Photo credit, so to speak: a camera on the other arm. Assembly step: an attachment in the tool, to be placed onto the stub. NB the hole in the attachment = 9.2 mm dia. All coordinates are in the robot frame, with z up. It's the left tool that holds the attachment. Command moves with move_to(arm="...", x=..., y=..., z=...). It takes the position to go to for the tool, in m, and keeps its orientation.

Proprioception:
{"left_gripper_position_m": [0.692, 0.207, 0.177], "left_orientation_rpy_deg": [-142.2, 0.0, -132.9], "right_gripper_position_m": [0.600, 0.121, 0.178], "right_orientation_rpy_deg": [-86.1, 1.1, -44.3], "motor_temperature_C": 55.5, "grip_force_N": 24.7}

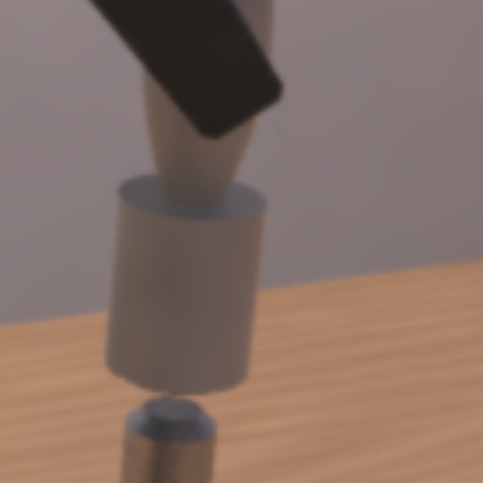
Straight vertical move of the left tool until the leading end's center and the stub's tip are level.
move_to(arm="left", x=0.692, y=0.207, z=0.173)
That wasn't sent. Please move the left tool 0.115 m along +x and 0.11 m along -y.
move_to(arm="left", x=0.807, y=0.097, z=0.177)
